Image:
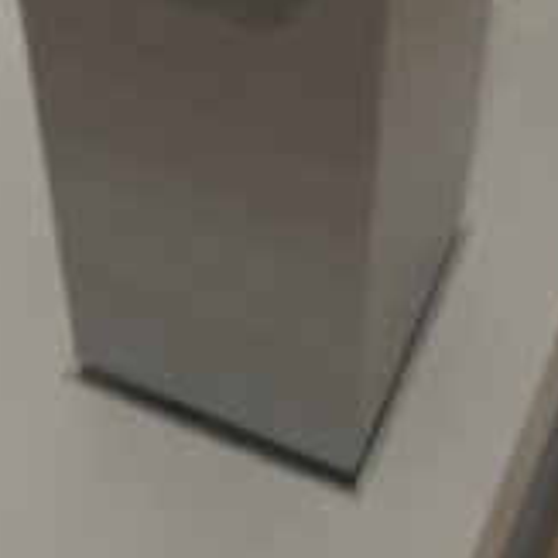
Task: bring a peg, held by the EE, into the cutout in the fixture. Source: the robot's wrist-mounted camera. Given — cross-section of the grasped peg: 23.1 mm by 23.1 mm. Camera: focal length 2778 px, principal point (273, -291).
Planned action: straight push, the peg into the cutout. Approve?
Yes. It's lined up and straight, so guide it straight in.
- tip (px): (272, 282)
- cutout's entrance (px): (273, 296)
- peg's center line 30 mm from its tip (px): (272, 114)
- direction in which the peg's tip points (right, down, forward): [0.00, 0.56, 0.83]
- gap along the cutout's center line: 3.0 mm
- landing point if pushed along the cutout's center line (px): (272, 297)
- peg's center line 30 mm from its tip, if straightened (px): (272, 112)
